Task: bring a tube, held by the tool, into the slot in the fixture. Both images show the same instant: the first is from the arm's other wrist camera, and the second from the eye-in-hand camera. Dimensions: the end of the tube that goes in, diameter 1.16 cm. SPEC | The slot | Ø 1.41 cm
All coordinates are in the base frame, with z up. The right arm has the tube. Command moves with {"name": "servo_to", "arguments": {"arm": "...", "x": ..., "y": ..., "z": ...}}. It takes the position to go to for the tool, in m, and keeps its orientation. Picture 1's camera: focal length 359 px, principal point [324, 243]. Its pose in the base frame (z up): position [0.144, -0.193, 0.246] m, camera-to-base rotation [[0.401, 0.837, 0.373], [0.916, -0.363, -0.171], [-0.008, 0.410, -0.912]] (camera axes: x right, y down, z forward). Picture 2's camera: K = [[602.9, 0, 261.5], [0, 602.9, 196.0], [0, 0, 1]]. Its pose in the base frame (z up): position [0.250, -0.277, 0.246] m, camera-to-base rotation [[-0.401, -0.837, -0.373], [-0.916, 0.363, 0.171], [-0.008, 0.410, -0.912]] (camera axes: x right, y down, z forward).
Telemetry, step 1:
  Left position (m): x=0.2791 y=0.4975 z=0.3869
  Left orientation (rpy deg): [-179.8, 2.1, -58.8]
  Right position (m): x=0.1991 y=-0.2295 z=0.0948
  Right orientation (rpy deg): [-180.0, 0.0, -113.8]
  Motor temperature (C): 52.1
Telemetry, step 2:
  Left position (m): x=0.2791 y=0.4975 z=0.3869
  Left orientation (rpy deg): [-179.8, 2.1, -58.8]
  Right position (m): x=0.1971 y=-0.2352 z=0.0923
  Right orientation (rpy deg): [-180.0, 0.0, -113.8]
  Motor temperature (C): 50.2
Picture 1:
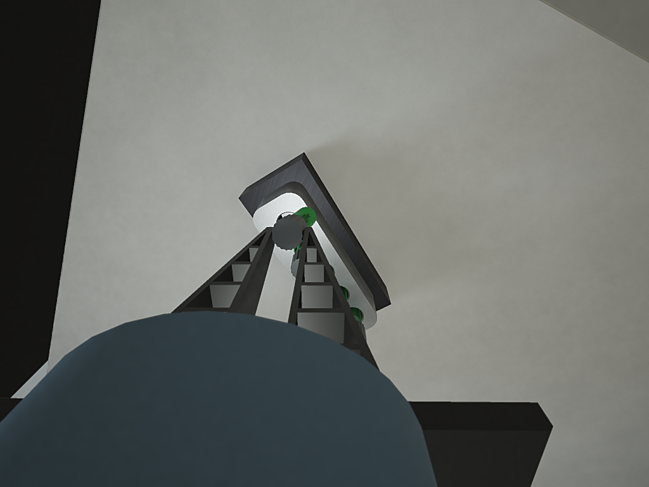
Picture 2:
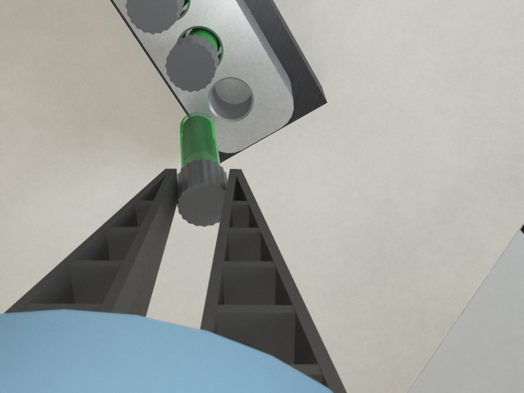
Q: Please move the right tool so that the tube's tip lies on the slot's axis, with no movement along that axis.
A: {"name": "servo_to", "arguments": {"arm": "right", "x": 0.1993, "y": -0.2481, "z": 0.0923}}

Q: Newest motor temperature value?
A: 50.2 C
